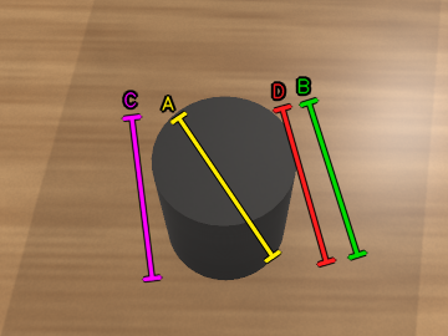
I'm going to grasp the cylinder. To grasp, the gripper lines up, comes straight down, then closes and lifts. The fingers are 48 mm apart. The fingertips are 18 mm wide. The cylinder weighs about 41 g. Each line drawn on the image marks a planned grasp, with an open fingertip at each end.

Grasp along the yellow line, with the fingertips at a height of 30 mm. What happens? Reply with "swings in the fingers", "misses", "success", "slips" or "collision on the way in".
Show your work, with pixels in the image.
Open fingertips: (178, 117) and (272, 256)
Way in: clear.
The fingers overlap it by 13 mm from their tips.
Width at the pads: 35 mm
Once gripped, the pads press on it head-on.
Weight: about 41 g
Center of mass: (225, 193), 1 mm horizontally from the middle of where it's gripped
The pads can hold that.
Answer: success
